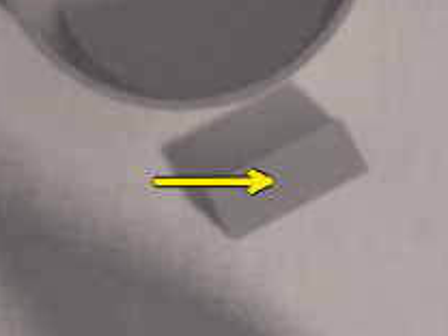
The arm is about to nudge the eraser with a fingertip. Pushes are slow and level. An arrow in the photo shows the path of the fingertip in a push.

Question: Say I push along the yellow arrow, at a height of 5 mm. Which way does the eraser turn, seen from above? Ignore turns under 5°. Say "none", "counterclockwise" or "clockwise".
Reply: counterclockwise
